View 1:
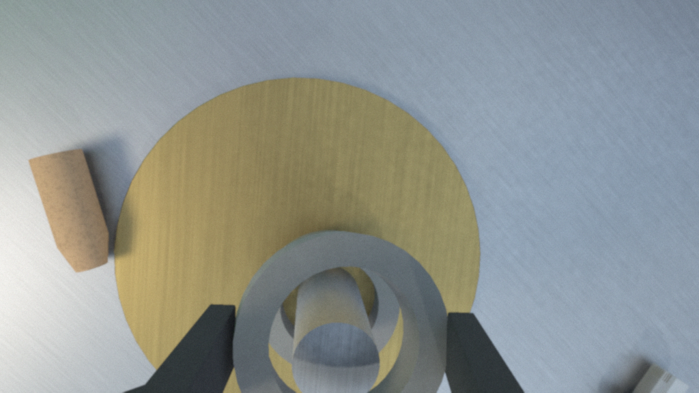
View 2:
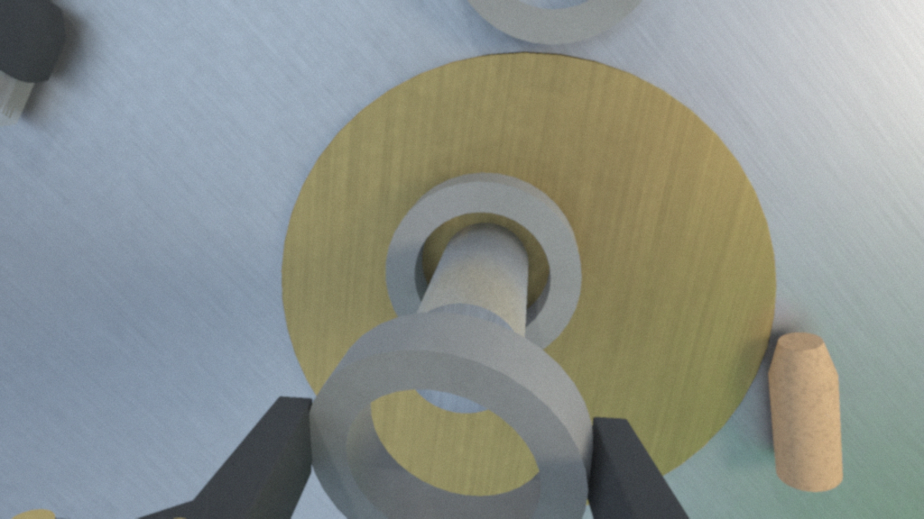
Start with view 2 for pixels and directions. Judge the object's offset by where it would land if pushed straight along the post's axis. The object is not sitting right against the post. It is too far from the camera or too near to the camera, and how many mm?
Too far from the camera, by 10 mm.
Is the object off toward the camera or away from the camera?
away from the camera
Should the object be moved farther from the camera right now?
No
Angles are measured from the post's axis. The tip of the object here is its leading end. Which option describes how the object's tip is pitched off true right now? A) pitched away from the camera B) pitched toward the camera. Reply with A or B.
B
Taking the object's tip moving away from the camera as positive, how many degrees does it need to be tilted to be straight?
10°
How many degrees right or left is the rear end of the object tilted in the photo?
6° left.
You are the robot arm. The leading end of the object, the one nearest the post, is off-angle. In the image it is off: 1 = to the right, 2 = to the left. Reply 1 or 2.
1
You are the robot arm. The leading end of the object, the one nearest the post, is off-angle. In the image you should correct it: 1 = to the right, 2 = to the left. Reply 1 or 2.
2
